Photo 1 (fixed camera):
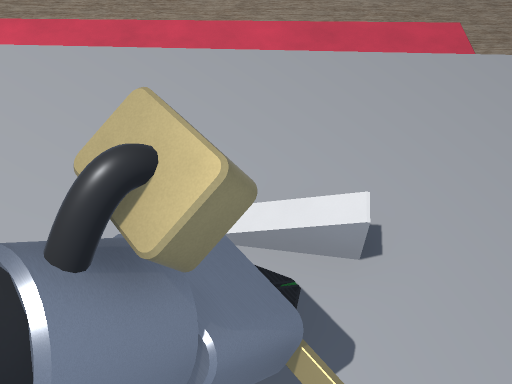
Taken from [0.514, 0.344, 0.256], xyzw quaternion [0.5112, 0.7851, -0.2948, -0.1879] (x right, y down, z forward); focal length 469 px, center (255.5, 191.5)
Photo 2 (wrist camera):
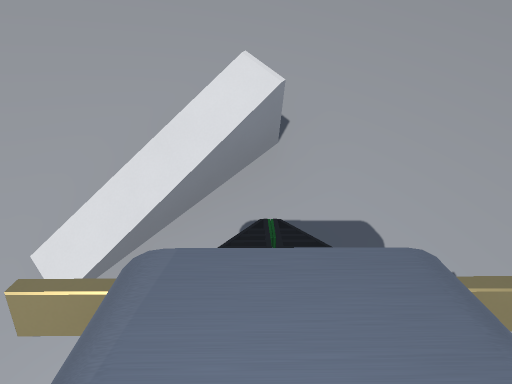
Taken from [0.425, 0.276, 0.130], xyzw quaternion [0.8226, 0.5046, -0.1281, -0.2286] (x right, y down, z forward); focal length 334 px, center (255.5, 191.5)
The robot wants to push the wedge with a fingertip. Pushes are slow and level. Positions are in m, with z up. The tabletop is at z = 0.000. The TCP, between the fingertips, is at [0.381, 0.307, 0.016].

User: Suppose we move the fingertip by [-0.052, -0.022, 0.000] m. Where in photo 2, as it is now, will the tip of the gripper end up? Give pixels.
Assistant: [166, 147]

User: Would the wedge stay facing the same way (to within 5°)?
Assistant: No.
